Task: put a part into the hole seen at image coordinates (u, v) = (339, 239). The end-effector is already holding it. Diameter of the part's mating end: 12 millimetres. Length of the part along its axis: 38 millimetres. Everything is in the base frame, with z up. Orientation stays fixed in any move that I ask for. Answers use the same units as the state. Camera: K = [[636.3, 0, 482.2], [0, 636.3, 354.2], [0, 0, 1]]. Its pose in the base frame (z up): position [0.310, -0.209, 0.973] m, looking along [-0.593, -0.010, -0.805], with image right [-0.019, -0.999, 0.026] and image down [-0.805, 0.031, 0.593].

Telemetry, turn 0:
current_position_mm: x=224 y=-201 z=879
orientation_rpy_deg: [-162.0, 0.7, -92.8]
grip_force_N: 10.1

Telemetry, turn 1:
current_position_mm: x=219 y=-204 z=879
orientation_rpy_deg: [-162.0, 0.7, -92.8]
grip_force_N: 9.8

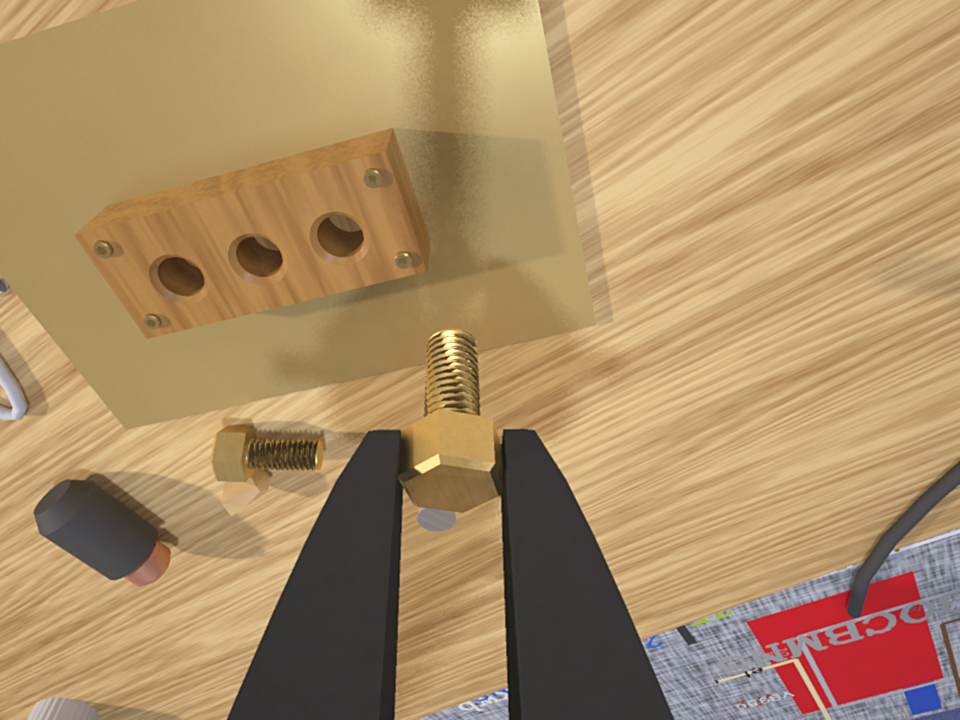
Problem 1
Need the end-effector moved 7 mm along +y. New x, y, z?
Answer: x=219 y=-197 z=879
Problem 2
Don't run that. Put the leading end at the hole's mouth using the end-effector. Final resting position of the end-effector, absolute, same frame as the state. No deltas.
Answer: x=227 y=-173 z=838
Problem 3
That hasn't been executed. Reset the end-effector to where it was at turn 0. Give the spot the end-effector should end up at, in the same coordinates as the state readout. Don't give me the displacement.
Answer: x=224 y=-201 z=879
